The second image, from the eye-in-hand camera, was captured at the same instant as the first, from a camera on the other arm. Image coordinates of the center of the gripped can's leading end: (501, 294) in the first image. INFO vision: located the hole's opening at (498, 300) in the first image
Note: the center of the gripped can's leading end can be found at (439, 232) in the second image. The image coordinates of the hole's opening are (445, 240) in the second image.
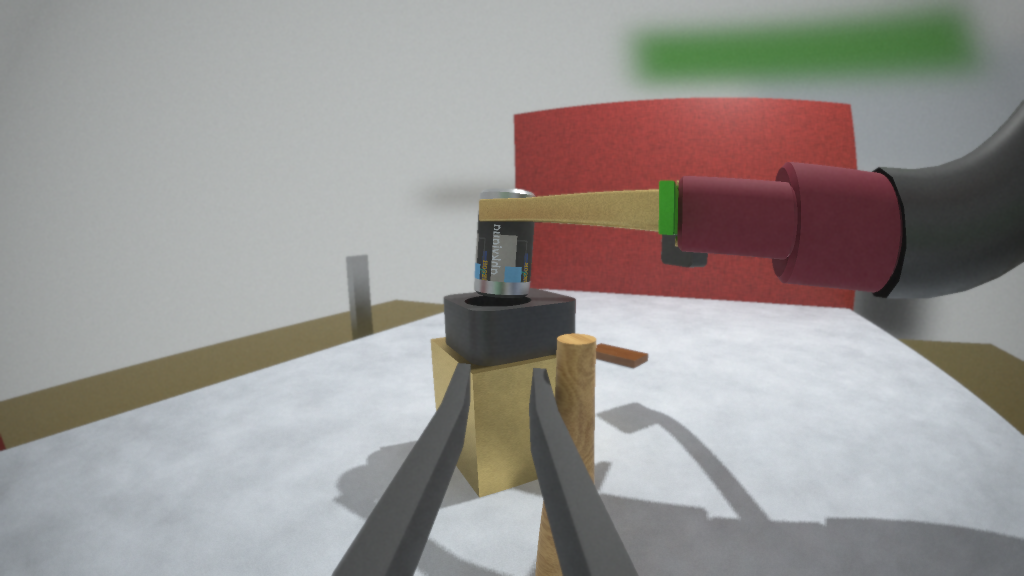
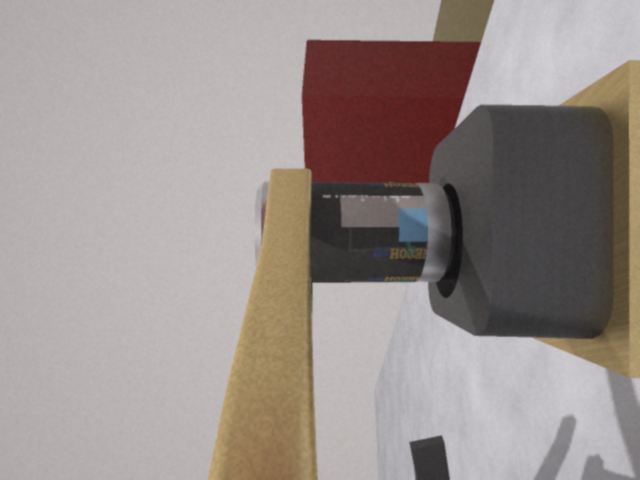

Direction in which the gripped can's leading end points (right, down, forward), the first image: [-0.07, 0.99, 0.14]
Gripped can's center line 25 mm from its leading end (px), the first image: (504, 252)
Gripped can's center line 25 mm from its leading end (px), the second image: (365, 232)
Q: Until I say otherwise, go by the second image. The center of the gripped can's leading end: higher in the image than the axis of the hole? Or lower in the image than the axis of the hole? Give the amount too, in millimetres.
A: 2.6 mm higher
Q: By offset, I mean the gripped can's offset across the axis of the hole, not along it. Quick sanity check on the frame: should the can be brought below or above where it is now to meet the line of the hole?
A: Below
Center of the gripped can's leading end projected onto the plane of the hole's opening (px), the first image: (501, 299)
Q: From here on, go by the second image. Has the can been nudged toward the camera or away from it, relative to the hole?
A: Toward it
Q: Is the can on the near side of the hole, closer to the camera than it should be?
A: Yes
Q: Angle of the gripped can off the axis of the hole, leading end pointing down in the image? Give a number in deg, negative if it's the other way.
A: -1
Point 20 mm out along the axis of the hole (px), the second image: (387, 239)
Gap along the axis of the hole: 3.0 mm
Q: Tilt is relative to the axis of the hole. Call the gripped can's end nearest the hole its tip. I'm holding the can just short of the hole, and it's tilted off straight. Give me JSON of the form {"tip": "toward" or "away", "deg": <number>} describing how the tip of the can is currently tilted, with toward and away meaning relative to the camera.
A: {"tip": "away", "deg": 5}
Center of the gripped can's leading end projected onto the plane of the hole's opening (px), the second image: (448, 233)
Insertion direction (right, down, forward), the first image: [0.02, 0.99, 0.16]
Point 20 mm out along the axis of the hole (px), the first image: (497, 266)
